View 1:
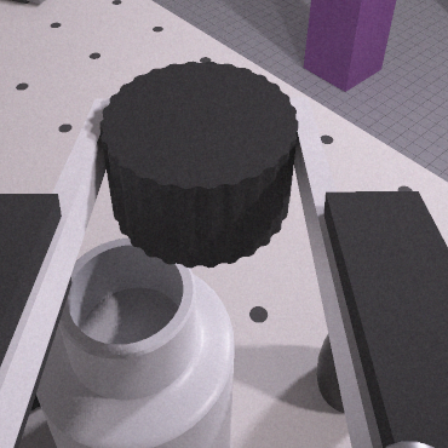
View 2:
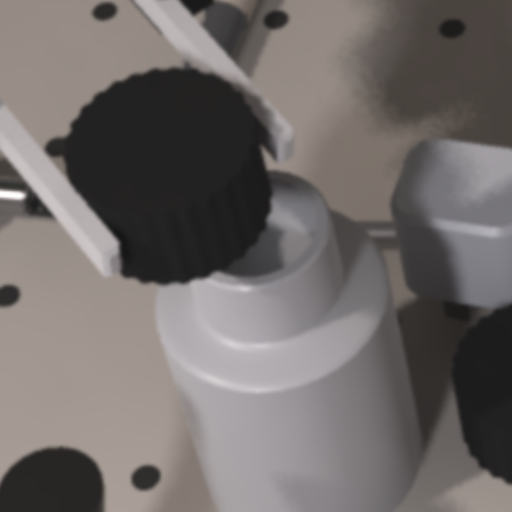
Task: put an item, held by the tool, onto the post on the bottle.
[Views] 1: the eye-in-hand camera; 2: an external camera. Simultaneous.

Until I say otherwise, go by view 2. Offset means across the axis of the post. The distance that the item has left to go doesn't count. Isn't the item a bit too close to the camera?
Yes
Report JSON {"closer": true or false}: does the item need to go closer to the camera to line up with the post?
{"closer": false}
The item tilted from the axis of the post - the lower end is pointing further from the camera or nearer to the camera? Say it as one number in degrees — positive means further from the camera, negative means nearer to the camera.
0
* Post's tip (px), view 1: (126, 291)
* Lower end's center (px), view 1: (201, 194)
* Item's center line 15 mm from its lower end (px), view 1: (200, 144)
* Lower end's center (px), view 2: (179, 209)
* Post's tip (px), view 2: (254, 226)
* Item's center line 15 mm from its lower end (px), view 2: (165, 163)
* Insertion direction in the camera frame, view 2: [0.11, 0.68, 0.73]
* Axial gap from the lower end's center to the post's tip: 27.3 mm
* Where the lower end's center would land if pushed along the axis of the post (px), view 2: (202, 290)
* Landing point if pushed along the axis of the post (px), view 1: (202, 269)
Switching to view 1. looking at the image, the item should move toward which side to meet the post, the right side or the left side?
the left side
